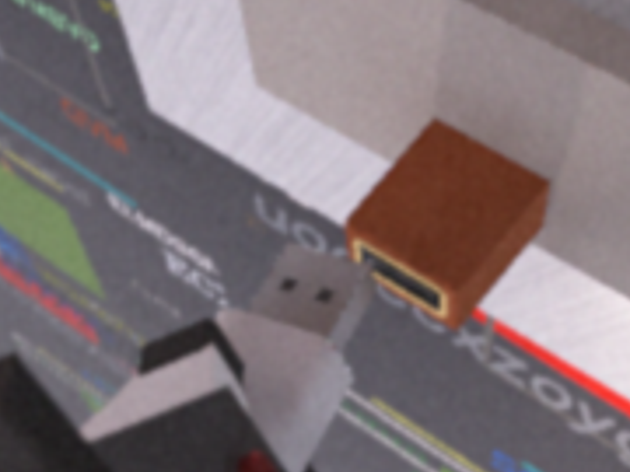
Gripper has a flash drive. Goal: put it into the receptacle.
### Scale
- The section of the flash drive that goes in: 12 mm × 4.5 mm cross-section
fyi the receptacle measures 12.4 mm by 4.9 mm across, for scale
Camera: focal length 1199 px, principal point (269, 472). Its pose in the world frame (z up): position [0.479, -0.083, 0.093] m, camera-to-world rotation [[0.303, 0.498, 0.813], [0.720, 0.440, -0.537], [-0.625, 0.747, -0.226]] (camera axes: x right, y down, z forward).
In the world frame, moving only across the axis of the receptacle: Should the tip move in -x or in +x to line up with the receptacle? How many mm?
4.5 mm +x
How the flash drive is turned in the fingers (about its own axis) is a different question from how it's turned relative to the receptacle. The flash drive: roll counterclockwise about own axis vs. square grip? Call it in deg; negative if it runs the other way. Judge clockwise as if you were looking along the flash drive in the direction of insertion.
-18
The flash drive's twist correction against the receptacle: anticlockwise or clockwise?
The twist correction is clockwise.
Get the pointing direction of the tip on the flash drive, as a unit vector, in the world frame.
[-0.07, -0.17, -0.98]
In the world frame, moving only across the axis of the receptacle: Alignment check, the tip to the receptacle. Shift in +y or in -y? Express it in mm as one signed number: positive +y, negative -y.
6.0
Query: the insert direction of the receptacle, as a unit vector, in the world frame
[0.00, 0.00, -1.00]
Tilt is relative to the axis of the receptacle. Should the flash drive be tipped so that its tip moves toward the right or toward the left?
Its tip should move toward the right.
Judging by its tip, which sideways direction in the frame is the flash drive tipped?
Left
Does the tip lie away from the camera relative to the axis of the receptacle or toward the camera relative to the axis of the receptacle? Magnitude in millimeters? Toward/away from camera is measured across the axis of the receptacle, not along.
0.1 mm toward
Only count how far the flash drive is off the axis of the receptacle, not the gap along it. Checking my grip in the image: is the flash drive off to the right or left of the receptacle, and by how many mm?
Left, 7.5 mm
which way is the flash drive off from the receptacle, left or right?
left
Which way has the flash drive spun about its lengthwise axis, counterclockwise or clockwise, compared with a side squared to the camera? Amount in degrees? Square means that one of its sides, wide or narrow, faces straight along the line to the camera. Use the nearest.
32° counterclockwise
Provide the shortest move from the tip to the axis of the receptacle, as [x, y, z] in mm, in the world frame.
[4.5, 6.0, 0.0]
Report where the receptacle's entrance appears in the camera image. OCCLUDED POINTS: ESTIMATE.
(399, 278)
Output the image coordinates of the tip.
(333, 263)
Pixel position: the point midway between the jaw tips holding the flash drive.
(240, 424)
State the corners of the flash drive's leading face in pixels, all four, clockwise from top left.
(287, 241), (370, 263), (380, 285), (298, 262)
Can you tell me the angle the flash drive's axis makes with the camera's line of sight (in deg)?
65
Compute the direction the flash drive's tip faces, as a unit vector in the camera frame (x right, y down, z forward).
[0.47, -0.84, 0.25]
